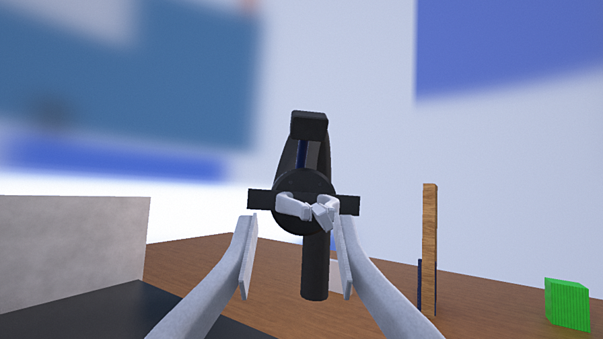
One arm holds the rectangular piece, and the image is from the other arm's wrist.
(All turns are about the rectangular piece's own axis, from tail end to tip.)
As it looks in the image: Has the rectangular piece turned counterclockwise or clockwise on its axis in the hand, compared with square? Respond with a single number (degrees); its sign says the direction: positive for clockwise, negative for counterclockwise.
-31
